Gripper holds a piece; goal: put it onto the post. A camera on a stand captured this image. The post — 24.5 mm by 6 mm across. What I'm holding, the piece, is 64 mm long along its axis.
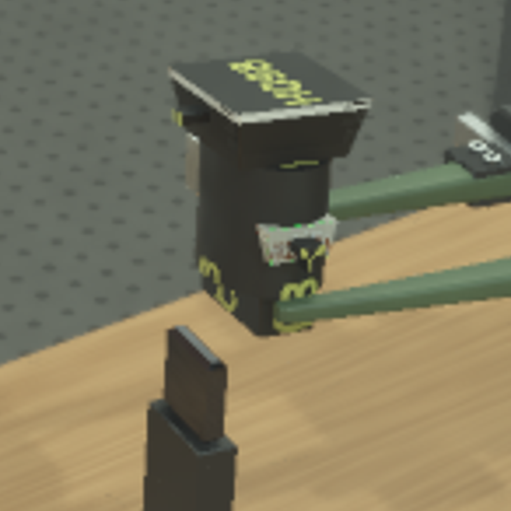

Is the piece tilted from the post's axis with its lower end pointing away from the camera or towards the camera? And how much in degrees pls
5° towards
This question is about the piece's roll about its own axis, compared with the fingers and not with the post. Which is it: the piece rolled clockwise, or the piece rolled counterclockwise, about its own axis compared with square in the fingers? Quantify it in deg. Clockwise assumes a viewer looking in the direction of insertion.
0°
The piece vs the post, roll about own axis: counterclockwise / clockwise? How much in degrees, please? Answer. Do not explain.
2° clockwise
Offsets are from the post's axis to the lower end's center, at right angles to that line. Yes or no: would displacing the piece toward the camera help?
No
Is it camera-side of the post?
Yes.
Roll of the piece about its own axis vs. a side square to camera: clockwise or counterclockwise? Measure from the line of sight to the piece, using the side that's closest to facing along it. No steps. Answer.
counterclockwise
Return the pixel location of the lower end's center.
[256, 308]
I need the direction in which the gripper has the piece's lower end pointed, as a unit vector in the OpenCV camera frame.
[-0.04, 0.92, 0.39]
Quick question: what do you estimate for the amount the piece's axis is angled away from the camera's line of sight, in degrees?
66
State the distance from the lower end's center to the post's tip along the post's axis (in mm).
15.3
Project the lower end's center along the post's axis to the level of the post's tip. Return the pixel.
[252, 357]
